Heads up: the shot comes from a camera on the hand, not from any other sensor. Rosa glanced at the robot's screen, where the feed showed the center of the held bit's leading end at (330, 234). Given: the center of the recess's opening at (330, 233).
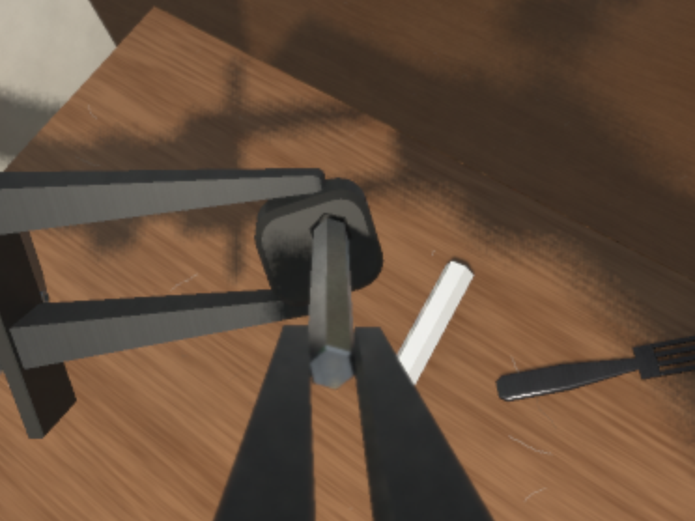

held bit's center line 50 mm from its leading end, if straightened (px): (340, 302)
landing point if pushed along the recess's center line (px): (330, 233)

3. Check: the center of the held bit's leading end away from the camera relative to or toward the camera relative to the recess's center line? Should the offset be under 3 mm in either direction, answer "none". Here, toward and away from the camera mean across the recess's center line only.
none

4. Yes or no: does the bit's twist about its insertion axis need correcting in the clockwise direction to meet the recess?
No

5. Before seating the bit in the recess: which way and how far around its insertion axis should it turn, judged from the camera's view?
counterclockwise 4.7°
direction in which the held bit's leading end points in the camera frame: [0.03, -0.42, 0.91]

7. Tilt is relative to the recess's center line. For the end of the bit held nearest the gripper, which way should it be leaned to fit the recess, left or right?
right
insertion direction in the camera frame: [-0.01, -0.39, 0.92]
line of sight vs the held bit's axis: 17.4°
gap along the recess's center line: 1 mm

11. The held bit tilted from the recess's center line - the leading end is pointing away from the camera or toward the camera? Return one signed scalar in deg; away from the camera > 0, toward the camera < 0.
-1.1

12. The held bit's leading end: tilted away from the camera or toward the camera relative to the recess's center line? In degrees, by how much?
toward, 1.1°
